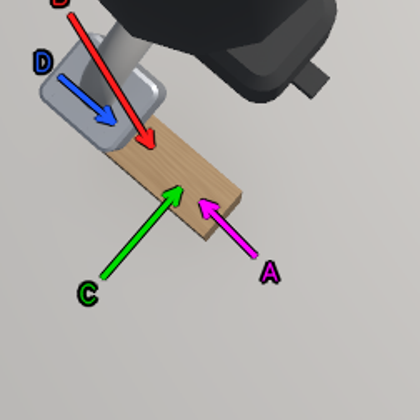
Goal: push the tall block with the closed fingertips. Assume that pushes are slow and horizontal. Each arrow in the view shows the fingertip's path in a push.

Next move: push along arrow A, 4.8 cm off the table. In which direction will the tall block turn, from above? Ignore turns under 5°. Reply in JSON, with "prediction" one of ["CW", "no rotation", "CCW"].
{"prediction": "no rotation"}
